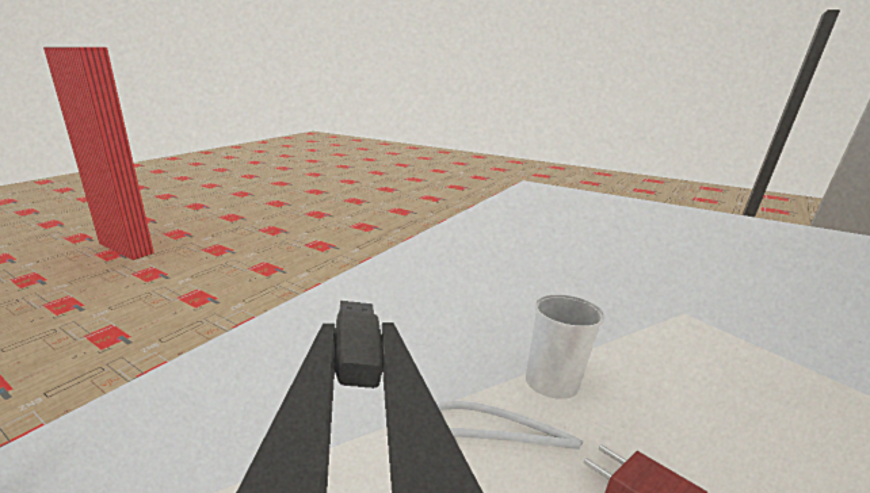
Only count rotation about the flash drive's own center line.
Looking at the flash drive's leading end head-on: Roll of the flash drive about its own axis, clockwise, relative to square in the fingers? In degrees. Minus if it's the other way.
-8

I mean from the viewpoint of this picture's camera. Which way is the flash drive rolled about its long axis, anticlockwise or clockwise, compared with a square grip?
Clockwise
